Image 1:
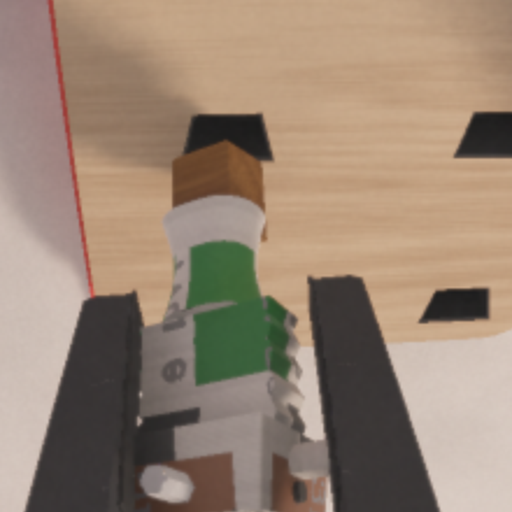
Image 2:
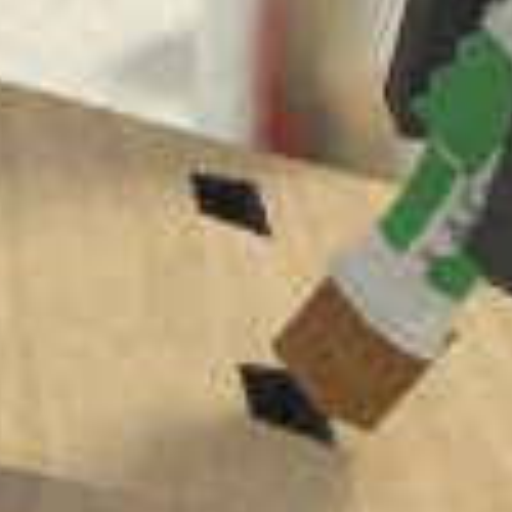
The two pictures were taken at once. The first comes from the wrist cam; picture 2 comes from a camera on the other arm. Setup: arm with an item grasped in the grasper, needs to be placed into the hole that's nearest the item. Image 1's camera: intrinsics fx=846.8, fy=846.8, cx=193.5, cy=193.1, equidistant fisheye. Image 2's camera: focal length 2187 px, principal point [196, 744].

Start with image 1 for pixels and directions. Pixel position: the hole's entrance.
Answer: [227, 138]
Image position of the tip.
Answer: [212, 161]
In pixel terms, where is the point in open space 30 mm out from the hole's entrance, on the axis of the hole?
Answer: [234, 289]
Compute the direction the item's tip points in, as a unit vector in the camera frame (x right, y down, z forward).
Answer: [-0.01, -0.85, 0.53]
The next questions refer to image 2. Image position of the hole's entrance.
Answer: [284, 399]
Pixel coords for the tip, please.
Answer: [314, 384]
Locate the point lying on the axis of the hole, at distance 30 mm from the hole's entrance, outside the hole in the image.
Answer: [403, 115]
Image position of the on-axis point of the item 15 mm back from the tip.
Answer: [418, 265]
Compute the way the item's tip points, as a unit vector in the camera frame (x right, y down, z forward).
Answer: [-0.61, 0.65, 0.46]
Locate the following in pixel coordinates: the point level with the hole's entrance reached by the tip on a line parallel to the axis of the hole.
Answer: [301, 415]
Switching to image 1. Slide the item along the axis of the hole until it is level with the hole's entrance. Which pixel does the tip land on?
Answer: [211, 146]
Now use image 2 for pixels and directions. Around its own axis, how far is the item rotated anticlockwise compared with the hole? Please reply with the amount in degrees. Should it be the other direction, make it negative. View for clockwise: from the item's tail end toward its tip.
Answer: +29
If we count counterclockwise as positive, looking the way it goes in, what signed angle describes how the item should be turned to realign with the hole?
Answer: -29°
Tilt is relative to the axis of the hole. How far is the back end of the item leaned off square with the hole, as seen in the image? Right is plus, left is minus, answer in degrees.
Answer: 17°
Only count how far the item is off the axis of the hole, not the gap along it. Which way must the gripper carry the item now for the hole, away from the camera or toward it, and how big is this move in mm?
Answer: Away from the camera, 2 mm.
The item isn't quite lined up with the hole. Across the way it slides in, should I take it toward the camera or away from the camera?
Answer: away
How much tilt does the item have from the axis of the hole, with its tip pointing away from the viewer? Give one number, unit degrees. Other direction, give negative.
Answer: -7
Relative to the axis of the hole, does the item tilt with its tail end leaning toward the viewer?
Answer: No
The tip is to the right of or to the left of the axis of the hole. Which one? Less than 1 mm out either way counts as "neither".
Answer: Right
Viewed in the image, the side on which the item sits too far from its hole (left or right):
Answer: Right
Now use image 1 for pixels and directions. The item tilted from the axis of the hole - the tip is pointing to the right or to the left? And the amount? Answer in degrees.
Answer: 0°
